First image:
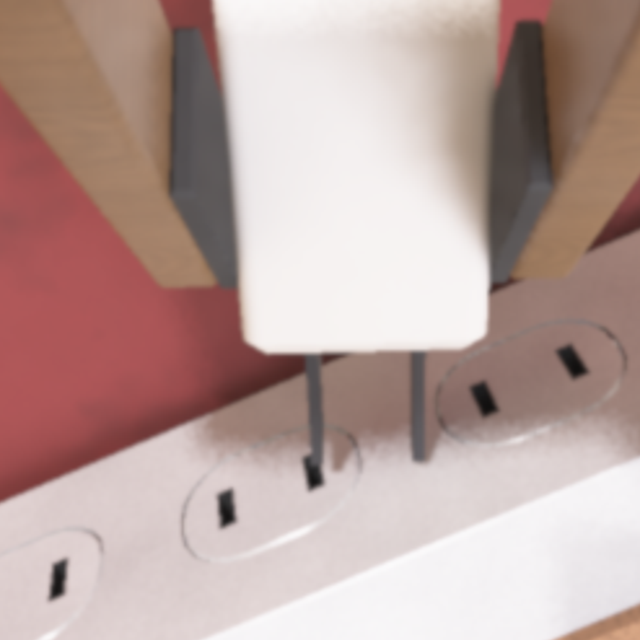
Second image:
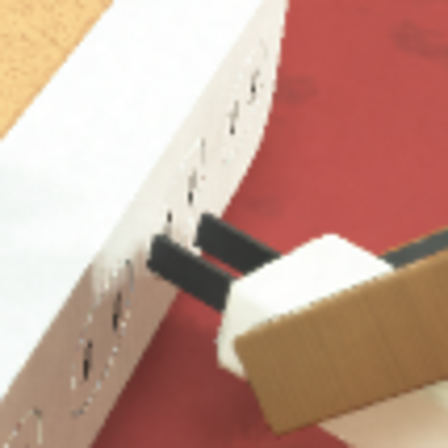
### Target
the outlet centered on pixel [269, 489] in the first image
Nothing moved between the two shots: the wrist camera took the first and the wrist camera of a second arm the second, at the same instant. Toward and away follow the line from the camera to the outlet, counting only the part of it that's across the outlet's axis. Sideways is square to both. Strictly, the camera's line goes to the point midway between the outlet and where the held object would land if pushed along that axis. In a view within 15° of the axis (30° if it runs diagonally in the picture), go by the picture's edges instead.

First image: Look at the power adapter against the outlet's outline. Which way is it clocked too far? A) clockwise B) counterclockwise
A

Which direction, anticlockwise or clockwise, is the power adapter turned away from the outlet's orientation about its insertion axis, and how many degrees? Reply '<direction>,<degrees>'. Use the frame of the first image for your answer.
clockwise,9.1

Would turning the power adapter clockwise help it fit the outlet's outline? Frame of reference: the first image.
No.

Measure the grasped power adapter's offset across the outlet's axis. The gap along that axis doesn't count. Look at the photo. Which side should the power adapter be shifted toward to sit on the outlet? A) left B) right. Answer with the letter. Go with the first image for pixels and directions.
A

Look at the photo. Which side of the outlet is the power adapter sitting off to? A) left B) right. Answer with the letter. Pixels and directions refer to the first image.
B

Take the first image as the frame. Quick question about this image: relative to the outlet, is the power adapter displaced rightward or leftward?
It's displaced rightward.

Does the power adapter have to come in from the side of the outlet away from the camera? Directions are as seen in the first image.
No

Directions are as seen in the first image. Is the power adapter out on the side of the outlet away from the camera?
No

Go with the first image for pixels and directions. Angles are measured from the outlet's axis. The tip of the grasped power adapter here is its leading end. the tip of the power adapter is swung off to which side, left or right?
left

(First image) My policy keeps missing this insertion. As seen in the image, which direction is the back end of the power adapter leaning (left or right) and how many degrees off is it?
Right, 20.0 degrees

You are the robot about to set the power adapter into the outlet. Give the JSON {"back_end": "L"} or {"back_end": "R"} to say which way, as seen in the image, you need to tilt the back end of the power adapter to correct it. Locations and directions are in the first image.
{"back_end": "L"}
